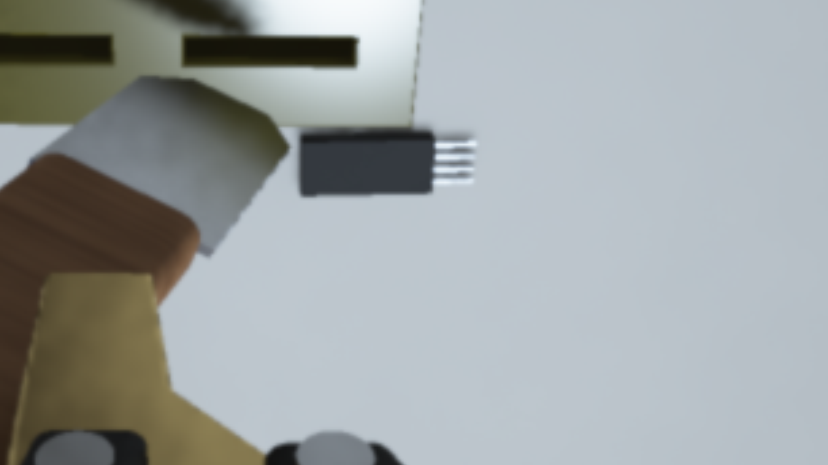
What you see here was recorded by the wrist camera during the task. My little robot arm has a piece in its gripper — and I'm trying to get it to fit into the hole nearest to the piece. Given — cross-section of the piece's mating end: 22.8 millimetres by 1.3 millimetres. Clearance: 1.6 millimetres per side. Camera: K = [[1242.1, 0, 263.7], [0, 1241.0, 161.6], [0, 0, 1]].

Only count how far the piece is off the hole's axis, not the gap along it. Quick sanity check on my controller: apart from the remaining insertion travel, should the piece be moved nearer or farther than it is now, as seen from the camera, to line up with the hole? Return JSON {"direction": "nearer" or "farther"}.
{"direction": "nearer"}
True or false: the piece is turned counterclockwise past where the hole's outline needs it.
False
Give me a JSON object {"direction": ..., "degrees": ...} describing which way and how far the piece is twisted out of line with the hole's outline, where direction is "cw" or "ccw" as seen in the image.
{"direction": "cw", "degrees": 20}
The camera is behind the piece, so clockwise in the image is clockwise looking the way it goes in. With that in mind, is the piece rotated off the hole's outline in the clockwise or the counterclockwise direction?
It's rotated off in the clockwise direction.
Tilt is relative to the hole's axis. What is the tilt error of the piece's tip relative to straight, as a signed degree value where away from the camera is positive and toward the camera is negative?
+9°
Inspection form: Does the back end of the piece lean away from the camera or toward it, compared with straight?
The back end leans 9° toward the camera.
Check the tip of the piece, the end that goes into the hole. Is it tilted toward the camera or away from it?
Away from it
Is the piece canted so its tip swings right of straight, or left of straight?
Right
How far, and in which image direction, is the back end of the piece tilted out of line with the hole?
16° to the left
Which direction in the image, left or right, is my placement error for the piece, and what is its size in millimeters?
Left, 6.1 mm
